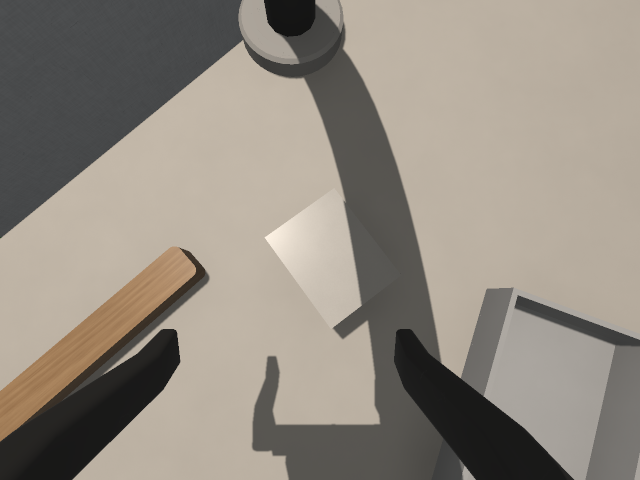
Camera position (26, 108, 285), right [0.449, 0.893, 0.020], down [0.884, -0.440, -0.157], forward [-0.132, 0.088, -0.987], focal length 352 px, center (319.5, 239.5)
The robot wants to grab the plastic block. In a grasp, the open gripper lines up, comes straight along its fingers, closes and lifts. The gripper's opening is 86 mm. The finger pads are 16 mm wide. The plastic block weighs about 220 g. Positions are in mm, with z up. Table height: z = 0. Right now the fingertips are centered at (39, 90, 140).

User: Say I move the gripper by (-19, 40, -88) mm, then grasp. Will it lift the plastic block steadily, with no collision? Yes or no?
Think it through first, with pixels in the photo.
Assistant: Open fingertips: (273, 272) and (402, 273)
Their height above the table: 52 mm
Way in: clear.
The fingers overlap it by 13 mm from their tips.
Width at the pads: 75 mm
Once gripped, the pads press on it about 15° from head-on.
Weight: about 220 g
Center of mass: (330, 260)
The pads can hold that.
Answer: Yes
